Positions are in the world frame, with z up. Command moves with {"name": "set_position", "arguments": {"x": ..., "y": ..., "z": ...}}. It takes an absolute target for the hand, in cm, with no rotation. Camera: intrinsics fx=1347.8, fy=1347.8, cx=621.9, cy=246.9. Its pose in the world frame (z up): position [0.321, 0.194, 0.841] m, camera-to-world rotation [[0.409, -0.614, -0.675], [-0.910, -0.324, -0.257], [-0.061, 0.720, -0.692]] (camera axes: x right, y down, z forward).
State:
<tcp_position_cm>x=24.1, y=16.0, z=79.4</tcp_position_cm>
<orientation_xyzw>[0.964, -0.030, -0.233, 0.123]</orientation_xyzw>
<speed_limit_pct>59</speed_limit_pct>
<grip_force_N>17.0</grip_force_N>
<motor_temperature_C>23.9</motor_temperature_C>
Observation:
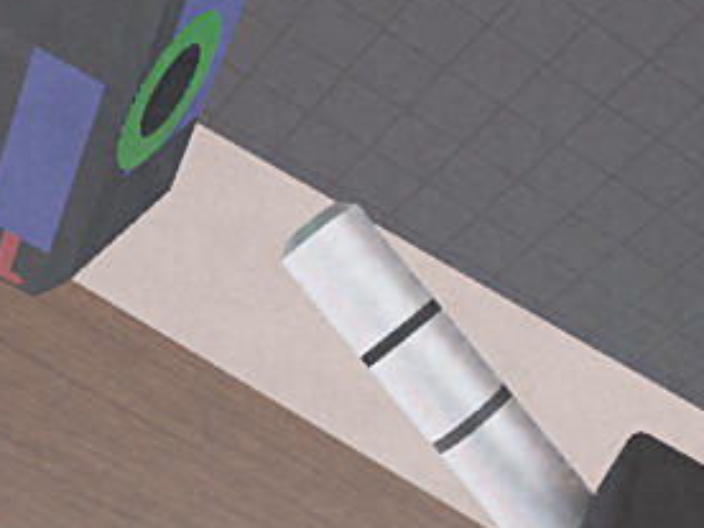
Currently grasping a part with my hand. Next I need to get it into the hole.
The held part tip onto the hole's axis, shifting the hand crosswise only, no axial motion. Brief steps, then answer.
Now at x=24.1, y=16.0, z=79.4
Move by x=0.4, y=0.0, z=0.0
x: 24.1 + 0.4 = 24.5
y: 16.0 + 0.0 = 16.0
z: 79.4 + 0.0 = 79.4
Answer: {"name": "set_position", "arguments": {"x": 24.5, "y": 16.0, "z": 79.4}}
